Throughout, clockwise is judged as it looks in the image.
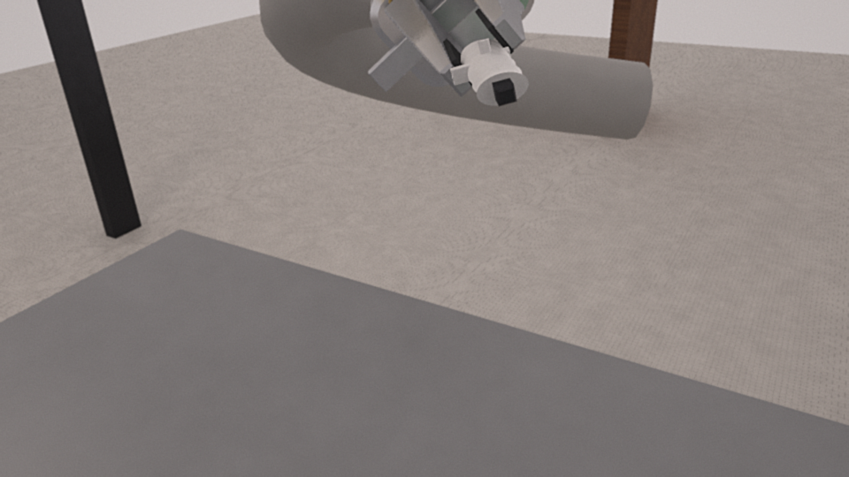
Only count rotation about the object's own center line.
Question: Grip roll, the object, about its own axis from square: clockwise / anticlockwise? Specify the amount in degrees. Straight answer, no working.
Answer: Clockwise, 27.9°

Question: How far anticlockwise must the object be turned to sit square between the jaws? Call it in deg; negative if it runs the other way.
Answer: 27.9
